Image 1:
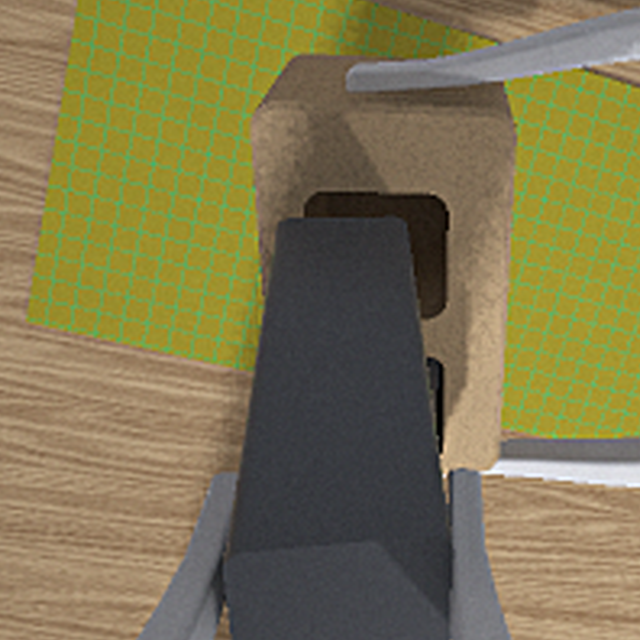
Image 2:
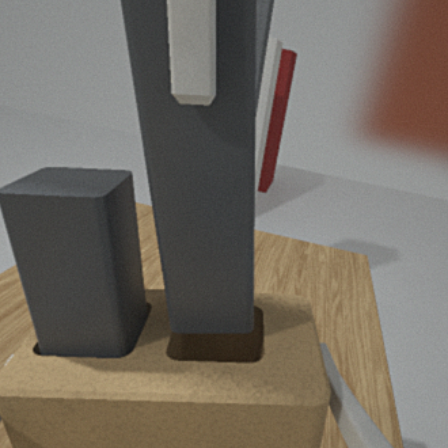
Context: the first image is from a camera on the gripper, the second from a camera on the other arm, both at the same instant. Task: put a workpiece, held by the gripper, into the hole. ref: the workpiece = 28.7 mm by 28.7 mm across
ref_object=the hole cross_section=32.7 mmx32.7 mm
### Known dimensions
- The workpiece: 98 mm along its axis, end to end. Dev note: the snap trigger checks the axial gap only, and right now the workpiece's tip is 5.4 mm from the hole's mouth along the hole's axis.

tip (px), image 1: [344, 274]
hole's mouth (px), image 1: [377, 258]
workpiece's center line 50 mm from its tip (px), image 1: [344, 407]
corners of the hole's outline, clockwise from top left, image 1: [302, 190], [449, 194], [446, 319], [309, 318]
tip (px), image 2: [215, 305]
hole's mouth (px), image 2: [218, 330]
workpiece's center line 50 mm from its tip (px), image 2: [207, 176]
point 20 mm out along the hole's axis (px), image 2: [218, 282]
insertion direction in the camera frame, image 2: [-0.05, 0.89, 0.46]
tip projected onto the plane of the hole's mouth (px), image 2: [215, 317]
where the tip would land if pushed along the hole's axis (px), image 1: [346, 264]
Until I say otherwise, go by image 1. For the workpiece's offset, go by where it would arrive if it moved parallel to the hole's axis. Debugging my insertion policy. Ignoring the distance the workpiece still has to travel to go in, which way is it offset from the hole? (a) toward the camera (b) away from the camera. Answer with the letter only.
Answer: b
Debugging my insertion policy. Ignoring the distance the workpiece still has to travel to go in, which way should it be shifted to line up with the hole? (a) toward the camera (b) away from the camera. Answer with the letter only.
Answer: a
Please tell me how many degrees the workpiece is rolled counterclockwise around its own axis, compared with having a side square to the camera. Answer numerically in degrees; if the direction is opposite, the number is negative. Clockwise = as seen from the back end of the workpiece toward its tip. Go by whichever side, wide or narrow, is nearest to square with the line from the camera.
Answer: +1.7
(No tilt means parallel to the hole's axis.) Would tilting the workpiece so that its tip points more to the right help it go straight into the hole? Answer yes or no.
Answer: yes
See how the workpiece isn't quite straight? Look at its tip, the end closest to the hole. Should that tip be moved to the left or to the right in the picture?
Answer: Right
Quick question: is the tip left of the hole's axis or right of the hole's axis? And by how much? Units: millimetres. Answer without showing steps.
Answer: left, 7 mm
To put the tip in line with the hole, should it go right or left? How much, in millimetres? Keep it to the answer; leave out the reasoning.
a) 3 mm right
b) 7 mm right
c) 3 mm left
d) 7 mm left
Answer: b
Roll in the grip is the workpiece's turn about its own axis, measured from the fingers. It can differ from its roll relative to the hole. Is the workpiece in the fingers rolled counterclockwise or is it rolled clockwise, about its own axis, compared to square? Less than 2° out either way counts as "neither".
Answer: neither
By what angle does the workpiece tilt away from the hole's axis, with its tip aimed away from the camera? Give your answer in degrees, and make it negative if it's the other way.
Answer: -1.1
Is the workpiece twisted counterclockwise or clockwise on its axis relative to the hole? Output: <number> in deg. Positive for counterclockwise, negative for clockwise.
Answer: 0.0
